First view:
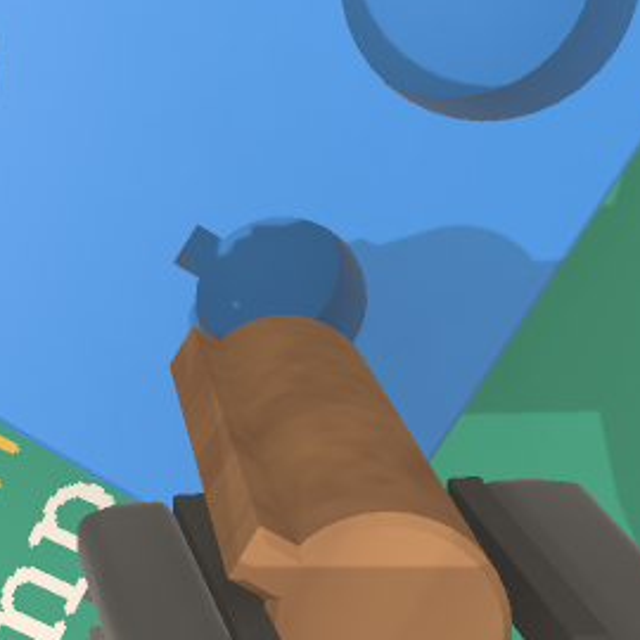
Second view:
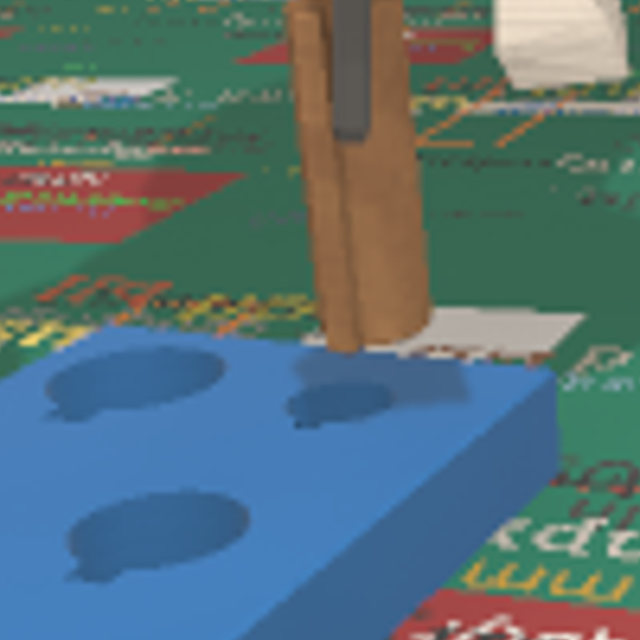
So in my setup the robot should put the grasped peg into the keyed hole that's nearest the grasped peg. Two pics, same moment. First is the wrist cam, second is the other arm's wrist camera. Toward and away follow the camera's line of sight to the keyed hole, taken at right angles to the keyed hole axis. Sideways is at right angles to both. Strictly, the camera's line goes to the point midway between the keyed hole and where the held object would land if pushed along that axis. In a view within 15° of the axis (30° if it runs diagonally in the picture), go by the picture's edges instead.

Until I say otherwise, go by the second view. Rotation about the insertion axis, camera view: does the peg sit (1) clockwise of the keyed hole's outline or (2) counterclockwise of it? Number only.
2
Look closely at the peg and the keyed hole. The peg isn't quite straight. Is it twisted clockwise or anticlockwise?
anticlockwise
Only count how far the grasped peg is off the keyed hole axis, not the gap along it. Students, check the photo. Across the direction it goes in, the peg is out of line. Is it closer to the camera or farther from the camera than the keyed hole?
Closer
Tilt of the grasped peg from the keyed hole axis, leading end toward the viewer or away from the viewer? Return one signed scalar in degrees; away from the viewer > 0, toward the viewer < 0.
2
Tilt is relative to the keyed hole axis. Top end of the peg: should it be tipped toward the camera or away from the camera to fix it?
away
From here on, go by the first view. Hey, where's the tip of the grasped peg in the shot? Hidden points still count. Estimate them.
(283, 399)
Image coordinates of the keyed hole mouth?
(281, 299)
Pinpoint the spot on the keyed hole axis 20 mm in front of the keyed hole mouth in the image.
(329, 375)
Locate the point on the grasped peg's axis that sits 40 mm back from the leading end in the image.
(380, 616)
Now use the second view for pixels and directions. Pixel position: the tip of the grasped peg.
(376, 327)
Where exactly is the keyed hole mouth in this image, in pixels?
(341, 401)
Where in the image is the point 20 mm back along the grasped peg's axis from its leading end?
(360, 176)
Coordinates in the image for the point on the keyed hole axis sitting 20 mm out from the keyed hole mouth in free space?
(327, 252)
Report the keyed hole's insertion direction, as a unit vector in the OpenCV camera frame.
[0.06, 0.96, 0.29]
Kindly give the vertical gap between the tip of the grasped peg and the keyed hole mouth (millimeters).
10.0 mm
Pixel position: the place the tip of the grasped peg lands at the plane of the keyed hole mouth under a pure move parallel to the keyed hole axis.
(382, 401)
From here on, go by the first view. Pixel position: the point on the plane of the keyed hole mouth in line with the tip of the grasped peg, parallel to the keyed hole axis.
(262, 360)
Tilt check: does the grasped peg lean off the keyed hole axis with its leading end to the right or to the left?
right
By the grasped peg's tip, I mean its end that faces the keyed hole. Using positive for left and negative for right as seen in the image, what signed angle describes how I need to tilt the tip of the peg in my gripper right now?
2°
